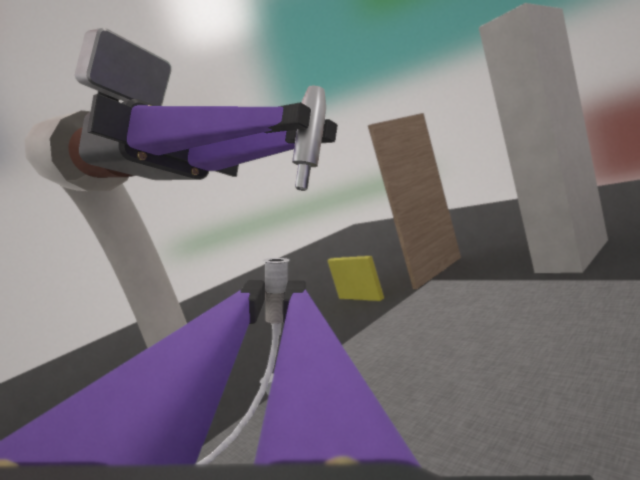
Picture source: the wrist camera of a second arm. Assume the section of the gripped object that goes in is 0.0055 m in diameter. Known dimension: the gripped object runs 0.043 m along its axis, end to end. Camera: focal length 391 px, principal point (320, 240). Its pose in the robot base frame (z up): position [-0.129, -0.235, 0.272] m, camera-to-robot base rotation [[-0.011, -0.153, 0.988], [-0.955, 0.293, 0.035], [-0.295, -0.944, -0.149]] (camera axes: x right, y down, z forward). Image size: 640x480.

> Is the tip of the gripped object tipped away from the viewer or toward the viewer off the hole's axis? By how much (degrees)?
Toward, 8.9 degrees
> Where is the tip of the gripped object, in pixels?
(301, 190)
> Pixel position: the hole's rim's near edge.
(275, 261)
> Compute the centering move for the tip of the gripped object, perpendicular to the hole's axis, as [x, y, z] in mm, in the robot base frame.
[-14.0, 8.7, 3.1]
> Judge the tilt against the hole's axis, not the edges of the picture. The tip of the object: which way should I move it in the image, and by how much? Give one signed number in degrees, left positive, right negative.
-8.8°
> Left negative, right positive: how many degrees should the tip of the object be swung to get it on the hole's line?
8.8°
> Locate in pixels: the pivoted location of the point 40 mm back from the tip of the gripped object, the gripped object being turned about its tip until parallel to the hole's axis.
(301, 89)
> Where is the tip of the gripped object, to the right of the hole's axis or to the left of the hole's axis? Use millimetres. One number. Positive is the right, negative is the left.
10
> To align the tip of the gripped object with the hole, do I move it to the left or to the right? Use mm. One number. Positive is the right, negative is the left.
-10
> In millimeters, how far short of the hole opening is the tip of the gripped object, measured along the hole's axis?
27 mm
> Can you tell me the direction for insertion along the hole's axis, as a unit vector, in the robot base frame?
[-0.02, 0.30, -0.95]
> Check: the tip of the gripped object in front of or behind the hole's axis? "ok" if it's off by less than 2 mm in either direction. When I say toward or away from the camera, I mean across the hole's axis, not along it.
Behind
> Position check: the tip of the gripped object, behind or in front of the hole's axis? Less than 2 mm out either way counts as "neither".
Behind
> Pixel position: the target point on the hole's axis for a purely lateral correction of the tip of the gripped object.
(275, 190)
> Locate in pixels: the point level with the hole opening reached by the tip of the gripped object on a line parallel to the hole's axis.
(301, 254)
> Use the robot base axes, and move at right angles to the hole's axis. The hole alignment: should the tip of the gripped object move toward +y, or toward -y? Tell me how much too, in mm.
+y, 9 mm
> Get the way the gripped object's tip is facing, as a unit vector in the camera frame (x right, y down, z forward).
[-0.15, 0.99, -0.03]
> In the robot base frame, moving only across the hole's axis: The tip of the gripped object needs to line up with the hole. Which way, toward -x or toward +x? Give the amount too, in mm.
-x, 14 mm
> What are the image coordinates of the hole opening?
(276, 260)
